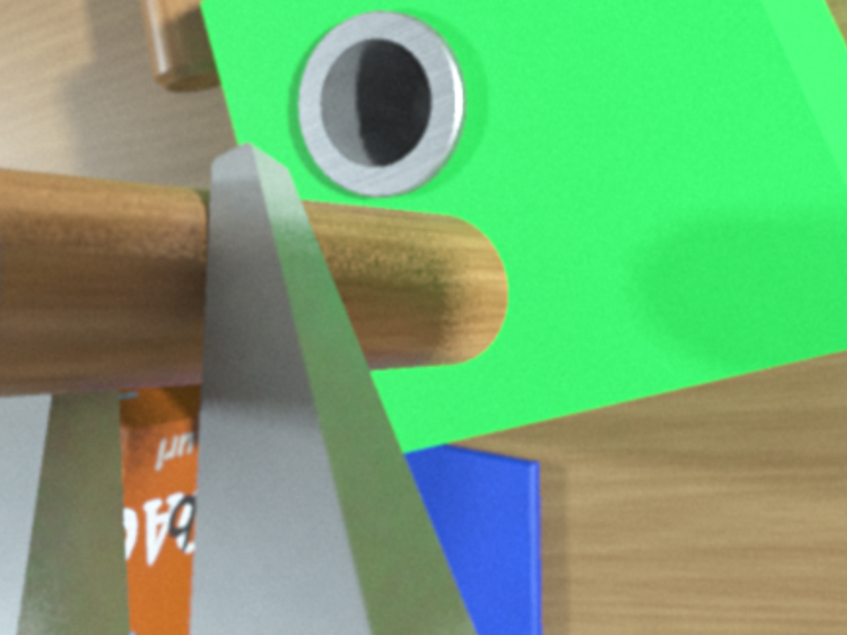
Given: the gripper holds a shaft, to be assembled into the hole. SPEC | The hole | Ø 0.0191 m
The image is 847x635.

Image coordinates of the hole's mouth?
[374, 102]
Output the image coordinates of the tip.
[447, 288]
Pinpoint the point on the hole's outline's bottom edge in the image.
[374, 168]
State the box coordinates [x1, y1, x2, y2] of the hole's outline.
[320, 38, 432, 167]
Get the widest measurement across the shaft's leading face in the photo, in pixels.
117 px
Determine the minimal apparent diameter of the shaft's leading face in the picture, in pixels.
100 px
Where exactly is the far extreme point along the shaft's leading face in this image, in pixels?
[398, 284]
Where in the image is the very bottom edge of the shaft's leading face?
[447, 347]
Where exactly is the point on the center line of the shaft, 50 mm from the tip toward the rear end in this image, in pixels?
[183, 284]
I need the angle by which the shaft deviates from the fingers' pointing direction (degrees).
70.0°
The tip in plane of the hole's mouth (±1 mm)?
no
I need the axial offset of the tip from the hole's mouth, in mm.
11.5 mm
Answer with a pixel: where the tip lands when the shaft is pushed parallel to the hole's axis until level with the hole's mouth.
[489, 284]
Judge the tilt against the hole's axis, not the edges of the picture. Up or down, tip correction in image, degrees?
Up 3.2°
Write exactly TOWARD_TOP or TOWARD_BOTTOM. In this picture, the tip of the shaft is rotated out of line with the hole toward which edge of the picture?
TOWARD_BOTTOM
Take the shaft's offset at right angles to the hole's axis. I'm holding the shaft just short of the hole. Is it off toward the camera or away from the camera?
It's off toward the camera.
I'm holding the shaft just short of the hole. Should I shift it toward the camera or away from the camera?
I should shift it away from the camera.
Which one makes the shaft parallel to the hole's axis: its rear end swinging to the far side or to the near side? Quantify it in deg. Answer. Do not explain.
near side, 1.4°
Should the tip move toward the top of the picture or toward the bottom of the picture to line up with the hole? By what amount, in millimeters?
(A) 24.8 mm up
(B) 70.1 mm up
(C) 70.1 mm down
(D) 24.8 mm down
A
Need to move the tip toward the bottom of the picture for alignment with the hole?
no
